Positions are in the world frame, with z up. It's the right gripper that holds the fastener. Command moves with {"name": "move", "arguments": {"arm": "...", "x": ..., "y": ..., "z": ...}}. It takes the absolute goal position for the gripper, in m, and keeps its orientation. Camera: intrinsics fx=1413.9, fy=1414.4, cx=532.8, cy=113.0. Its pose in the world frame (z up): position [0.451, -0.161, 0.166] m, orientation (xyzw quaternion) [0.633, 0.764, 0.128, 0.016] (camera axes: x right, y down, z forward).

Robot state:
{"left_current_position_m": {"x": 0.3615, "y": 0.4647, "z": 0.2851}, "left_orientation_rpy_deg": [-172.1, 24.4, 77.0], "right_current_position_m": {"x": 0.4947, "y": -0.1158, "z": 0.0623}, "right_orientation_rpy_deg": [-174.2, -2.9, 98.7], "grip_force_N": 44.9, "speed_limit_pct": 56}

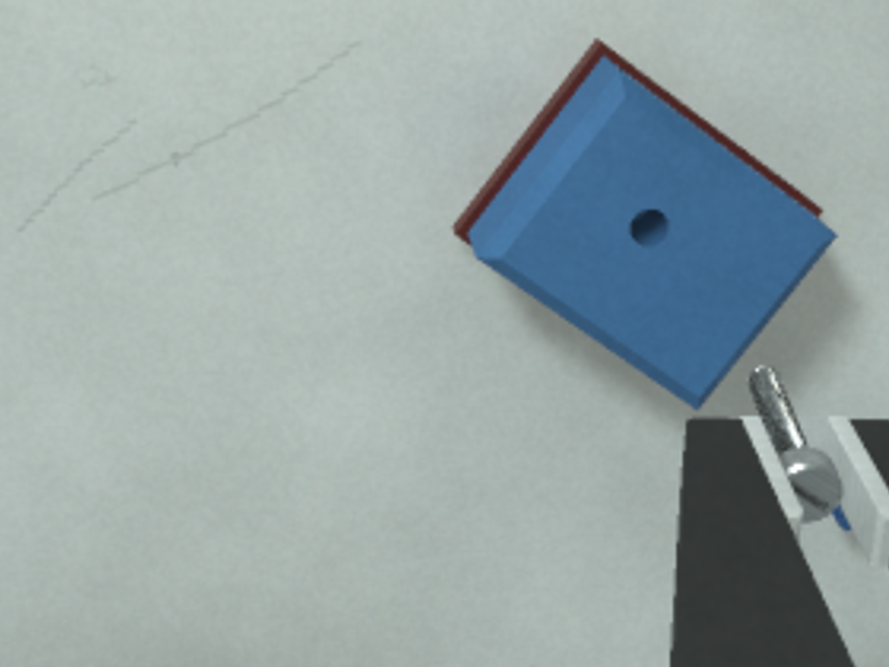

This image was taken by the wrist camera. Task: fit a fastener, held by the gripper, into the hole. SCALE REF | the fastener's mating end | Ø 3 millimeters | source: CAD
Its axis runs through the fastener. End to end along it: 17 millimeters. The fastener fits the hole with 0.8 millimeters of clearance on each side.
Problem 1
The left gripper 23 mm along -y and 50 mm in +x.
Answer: {"name": "move", "arguments": {"arm": "left", "x": 0.4115, "y": 0.4417, "z": 0.2851}}
